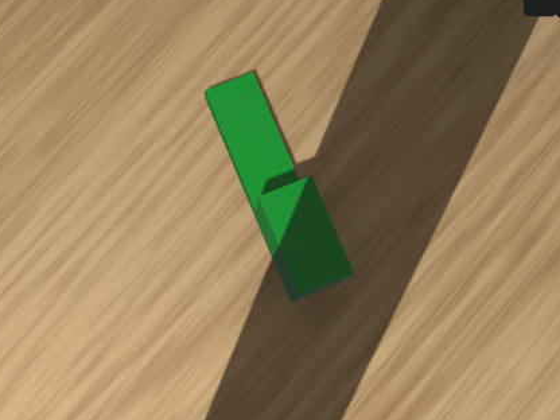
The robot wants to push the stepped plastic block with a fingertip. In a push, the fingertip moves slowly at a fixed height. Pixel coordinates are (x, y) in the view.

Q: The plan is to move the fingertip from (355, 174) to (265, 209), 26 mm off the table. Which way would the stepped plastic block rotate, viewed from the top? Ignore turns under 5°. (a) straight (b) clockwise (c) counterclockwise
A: c
